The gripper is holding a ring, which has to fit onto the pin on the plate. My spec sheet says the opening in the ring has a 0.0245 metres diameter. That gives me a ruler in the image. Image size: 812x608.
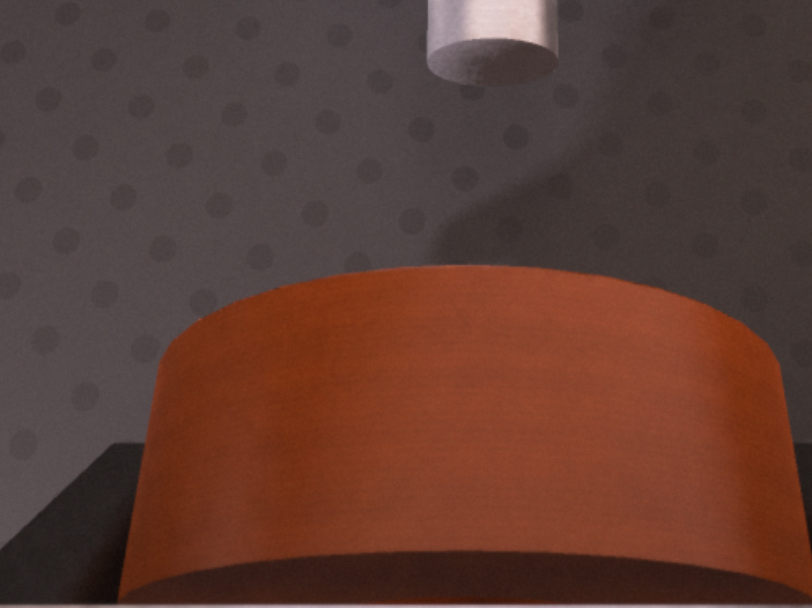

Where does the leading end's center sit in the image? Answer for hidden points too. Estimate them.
[469, 397]
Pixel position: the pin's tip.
[492, 63]
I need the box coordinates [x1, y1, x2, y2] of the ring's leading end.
[160, 264, 777, 479]
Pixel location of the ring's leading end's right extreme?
[771, 397]
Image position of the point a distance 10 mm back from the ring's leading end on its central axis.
[468, 511]
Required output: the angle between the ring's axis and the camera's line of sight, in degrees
71
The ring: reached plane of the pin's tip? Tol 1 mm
No
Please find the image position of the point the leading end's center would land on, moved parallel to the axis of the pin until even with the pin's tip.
[470, 58]
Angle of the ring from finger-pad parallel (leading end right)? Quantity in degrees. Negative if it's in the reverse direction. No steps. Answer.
0
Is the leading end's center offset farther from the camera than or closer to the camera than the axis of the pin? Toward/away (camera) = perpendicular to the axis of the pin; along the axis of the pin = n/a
Closer
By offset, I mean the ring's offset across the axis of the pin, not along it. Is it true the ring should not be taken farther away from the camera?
No
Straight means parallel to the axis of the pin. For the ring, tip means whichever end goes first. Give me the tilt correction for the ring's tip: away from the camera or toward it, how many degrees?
Toward the camera, 15°
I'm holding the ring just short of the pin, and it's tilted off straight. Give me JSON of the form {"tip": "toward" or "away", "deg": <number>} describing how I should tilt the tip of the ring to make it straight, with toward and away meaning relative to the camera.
{"tip": "toward", "deg": 15}
